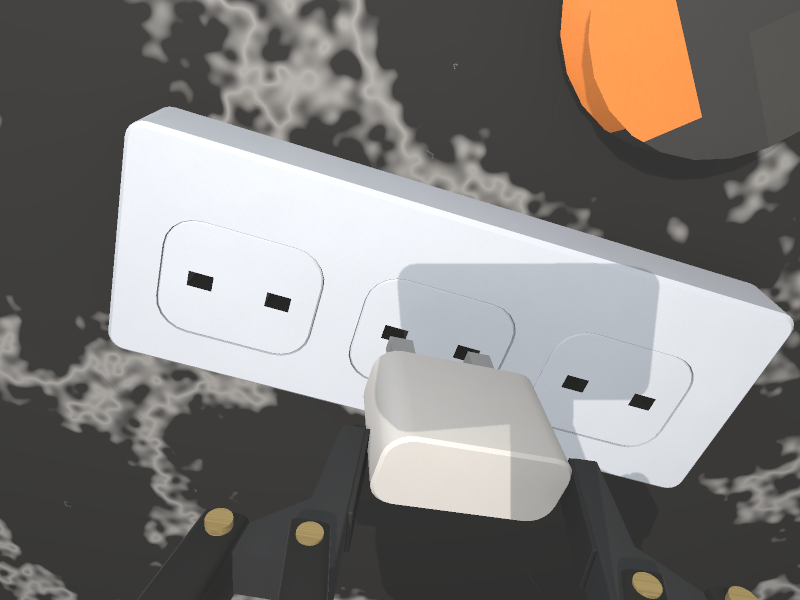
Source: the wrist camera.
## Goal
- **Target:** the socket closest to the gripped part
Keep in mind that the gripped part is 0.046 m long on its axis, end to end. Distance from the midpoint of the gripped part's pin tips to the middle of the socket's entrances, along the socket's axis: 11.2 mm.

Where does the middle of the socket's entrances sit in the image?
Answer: (430, 344)
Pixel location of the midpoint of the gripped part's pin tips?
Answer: (437, 350)
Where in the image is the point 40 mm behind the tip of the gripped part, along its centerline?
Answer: (467, 460)
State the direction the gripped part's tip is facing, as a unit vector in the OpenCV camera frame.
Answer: [-0.09, -0.50, 0.86]
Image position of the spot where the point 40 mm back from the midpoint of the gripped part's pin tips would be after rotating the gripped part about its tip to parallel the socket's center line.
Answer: (445, 455)
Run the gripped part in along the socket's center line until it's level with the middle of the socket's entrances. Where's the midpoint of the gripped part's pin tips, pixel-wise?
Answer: (436, 329)
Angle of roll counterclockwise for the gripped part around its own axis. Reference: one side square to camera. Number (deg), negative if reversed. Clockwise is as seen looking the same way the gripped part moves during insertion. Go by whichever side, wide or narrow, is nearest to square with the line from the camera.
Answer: -31
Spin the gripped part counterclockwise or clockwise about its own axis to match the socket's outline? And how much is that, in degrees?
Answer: 0°
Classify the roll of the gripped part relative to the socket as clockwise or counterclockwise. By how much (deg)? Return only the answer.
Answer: 0°
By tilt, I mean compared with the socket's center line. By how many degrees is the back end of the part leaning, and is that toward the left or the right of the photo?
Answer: 7°, toward the right.
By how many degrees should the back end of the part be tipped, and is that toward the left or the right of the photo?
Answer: 7°, toward the left.
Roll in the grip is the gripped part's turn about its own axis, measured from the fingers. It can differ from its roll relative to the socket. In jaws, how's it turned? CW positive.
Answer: +11°
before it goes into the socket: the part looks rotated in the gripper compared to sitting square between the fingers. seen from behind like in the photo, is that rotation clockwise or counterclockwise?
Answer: clockwise
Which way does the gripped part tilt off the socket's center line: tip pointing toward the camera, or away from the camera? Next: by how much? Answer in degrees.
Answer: toward, 3°
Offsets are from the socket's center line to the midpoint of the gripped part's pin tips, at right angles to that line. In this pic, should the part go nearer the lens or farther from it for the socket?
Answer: Farther
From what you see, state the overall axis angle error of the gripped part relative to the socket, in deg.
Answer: 7°
